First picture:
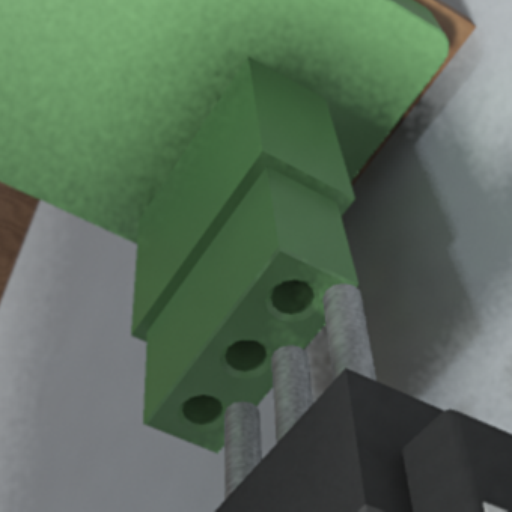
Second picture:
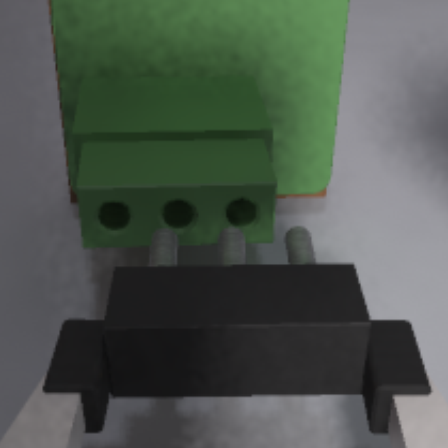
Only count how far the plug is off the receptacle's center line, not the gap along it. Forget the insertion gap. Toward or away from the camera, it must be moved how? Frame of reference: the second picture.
Toward the camera

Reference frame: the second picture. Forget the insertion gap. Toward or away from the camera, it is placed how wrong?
Too far away from the camera

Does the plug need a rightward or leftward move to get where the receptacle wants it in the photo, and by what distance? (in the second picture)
Leftward, 9 mm

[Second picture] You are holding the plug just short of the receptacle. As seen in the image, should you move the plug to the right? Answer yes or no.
No

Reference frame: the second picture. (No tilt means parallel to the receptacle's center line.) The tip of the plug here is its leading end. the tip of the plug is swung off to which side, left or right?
right

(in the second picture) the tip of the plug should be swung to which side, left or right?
left
